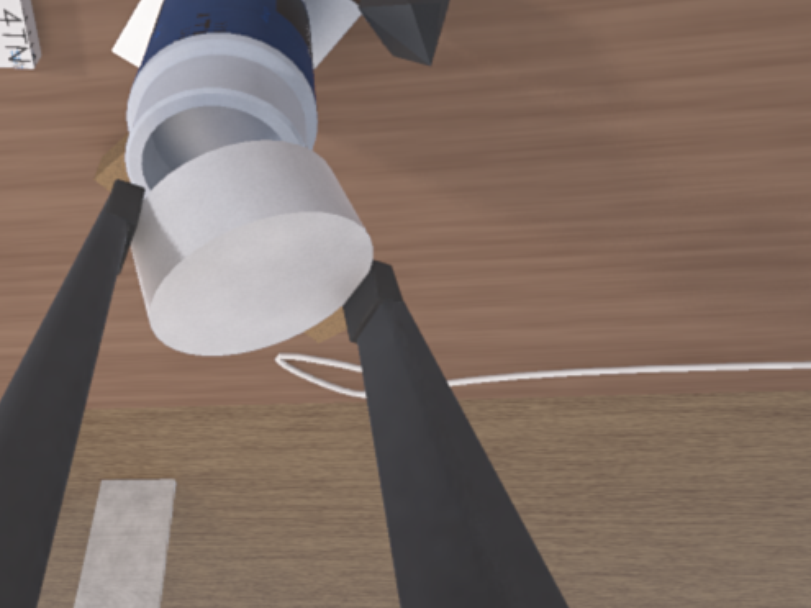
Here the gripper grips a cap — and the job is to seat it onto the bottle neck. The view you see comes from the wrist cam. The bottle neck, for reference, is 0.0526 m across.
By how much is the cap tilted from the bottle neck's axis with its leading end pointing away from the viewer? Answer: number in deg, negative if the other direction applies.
-6
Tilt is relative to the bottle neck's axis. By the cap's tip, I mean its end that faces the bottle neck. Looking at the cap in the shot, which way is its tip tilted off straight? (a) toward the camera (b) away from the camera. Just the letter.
a
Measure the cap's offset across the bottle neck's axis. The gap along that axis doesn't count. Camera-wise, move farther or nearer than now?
Nearer
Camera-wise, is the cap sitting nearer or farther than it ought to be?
farther
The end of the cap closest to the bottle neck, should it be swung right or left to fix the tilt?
It should be swung right.
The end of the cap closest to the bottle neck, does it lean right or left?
It leans left.
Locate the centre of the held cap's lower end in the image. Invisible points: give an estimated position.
[235, 221]
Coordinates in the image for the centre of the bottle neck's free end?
[216, 170]
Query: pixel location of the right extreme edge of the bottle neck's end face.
[303, 179]
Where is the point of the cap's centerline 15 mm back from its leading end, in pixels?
[253, 264]
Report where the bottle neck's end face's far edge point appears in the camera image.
[210, 234]
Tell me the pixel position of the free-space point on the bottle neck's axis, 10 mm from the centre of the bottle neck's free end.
[213, 193]
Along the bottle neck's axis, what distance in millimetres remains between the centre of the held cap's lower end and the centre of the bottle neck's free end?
18.1 mm
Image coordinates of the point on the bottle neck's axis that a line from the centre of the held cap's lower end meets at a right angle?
[211, 212]
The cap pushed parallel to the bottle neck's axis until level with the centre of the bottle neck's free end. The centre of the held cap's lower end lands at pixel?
[239, 179]
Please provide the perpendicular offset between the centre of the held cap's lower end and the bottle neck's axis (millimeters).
7.2 mm
